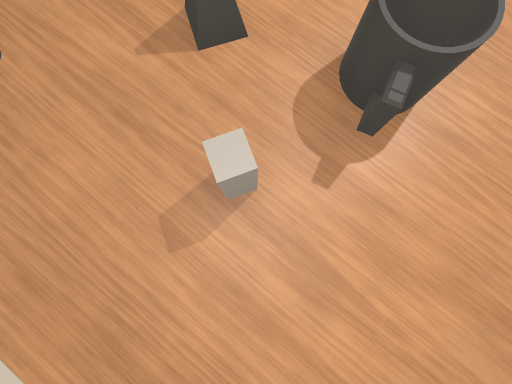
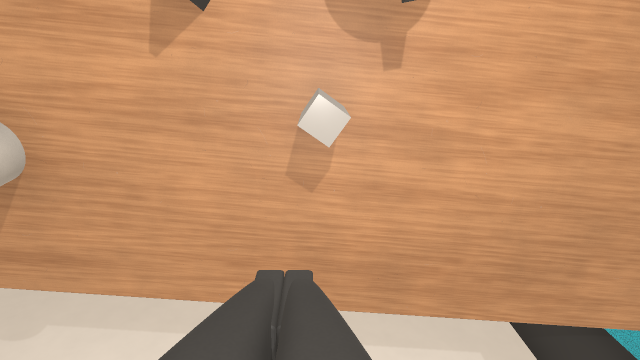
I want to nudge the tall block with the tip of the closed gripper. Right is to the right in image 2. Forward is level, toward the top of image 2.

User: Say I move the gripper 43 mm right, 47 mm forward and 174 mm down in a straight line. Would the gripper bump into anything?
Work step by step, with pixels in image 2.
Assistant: Path of the gripper's tip: [285, 287] to [357, 96]
Height above the table: 175 mm to 1 mm
After 123 mm, a finger hits the tall block at [331, 140].
Answer: Yes
